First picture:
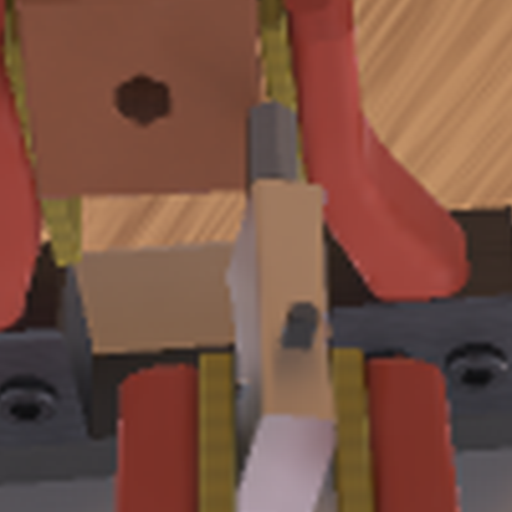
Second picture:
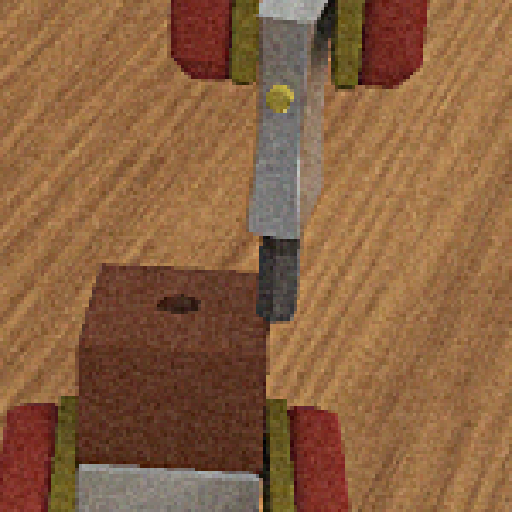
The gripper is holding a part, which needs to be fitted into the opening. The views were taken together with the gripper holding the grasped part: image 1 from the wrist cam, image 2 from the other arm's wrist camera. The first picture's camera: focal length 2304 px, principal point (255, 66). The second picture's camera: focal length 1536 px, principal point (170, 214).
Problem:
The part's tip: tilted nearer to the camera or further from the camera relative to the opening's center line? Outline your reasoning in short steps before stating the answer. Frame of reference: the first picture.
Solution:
If it were straight, the part would be seen about 35° from end-on
It's seen about 44° from end-on
Its tail end leans 44 - 35 = 9° further from the camera, so its tip points nearer to the camera
=> Nearer
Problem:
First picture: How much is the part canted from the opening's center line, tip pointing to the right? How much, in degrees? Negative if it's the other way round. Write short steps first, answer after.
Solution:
Tip at (269, 118)
30 mm back along its center line: (285, 449)
If it were straight, that would be at (279, 394)
The difference has a component of 7.1 px to the right
At about 16.05 px/mm, that's 7.1 / 16.05 = 0.4 mm
Its tail end leans asin(0.4 / 30) = 1° that way, so its tip points to the left
=> -1
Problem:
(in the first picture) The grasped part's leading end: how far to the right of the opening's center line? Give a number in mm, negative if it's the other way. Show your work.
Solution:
Tip at (269, 118), opening at (143, 100)
Gap along the axis ≈ 0.4 mm
Pushed straight in, it lands at (269, 115)
Its miss has a component of 126.8 px to the right
Scale that way ≈ 13.8 px/mm
Offset = 126.8 / 13.8 = 9.2 mm
=> 9.2
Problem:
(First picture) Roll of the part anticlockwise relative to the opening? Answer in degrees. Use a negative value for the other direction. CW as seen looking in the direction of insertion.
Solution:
-12
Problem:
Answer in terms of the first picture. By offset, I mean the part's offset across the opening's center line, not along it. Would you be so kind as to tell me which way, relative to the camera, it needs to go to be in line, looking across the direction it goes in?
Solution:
Toward the camera
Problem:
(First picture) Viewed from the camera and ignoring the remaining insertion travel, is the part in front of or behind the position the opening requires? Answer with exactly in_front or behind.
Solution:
behind
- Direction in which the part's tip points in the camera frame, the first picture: [-0.03, -0.68, 0.74]
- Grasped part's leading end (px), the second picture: (276, 312)
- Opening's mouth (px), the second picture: (178, 303)
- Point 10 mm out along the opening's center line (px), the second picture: (182, 204)
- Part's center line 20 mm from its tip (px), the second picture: (289, 120)
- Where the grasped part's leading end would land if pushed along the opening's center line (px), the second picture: (276, 317)
